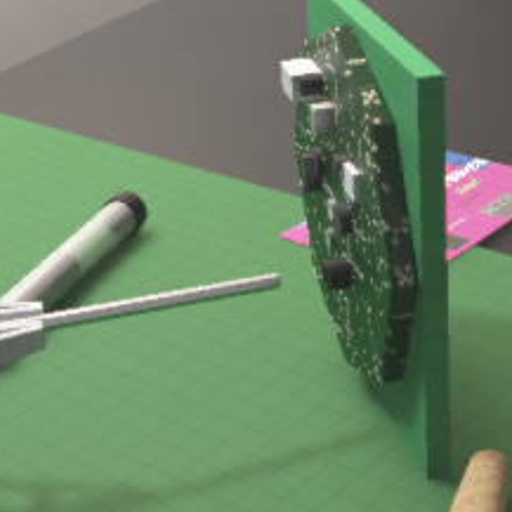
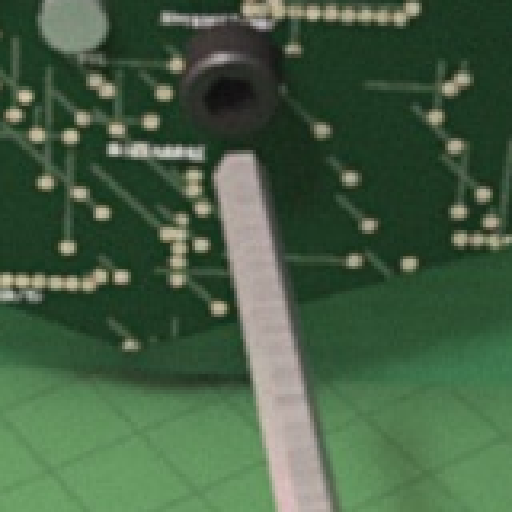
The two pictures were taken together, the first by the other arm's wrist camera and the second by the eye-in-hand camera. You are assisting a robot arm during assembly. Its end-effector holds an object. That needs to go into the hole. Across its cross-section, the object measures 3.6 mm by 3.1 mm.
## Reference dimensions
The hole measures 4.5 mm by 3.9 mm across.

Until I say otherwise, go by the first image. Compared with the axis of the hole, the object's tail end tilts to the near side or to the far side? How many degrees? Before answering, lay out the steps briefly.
If it were straight, the object would be seen about 80° from end-on
It's seen about 72° from end-on
Its tail end leans 80 - 72 = 8° to the near side, so its leading end points to the far side
=> 8° to the near side
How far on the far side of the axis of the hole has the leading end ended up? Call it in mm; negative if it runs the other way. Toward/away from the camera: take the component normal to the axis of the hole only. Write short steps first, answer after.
The first image: leading end at [278, 280], hole at [325, 276]
The second image: leading end at [239, 171], hole at [231, 99]
Let g be the gap along the axis, d the offset away from the first image's camera, and s the offset downward in the first image
s ≈ -0.8 mm
In the first image it looks 10.8 mm out along the axis: 0.98 g + 0.2 d = 10.8
In the second image it looks 0.8 mm across the axis (right is positive): -0.89 d + 0.45 s = 0.8
Solving: g = 11.3 mm, d = -1.3 mm
=> -1.3
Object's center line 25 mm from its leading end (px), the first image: [173, 299]
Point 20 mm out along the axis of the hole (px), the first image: [241, 290]
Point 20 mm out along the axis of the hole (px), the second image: [224, 260]
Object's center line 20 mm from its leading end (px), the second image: [274, 337]
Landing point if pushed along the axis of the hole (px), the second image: [242, 84]
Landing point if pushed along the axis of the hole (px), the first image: [326, 272]
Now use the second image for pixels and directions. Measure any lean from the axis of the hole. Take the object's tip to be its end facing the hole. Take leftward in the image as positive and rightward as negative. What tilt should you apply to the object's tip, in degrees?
-7°
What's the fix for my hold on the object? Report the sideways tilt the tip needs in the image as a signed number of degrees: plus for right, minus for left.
7°
